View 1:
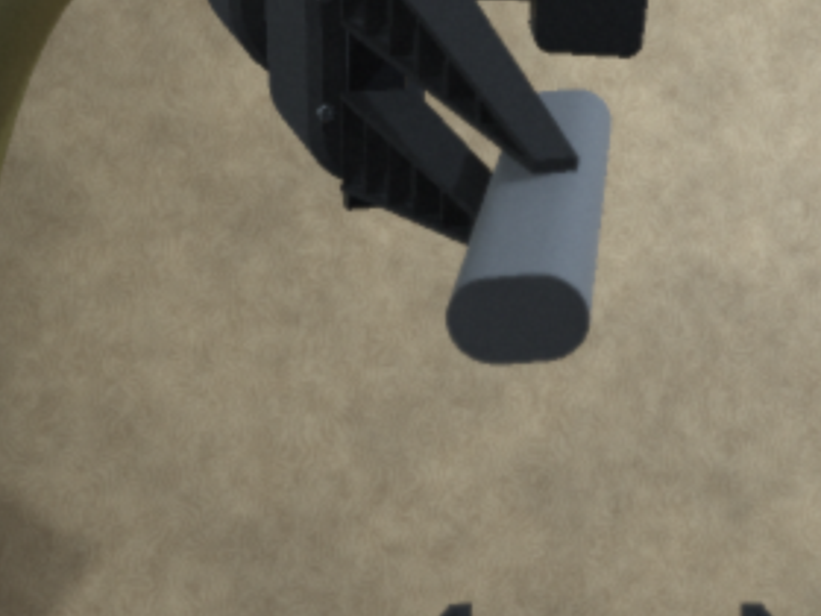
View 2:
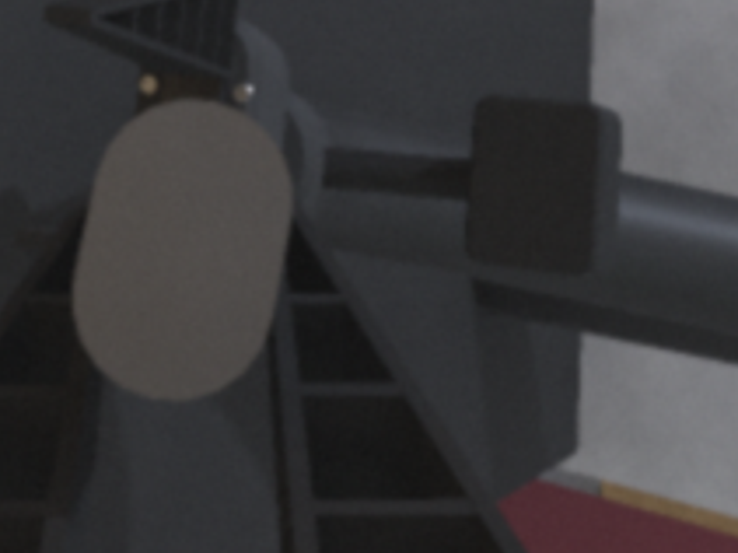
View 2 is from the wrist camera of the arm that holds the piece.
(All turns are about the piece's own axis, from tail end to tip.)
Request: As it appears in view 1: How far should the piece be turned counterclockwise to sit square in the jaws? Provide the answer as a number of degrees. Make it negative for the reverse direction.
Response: -11.6

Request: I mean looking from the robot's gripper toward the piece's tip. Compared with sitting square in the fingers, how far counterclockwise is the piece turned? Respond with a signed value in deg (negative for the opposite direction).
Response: -11.6

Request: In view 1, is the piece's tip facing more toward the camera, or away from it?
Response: Toward

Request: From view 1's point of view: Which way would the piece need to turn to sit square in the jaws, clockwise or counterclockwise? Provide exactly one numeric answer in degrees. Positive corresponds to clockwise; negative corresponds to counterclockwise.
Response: 11.6
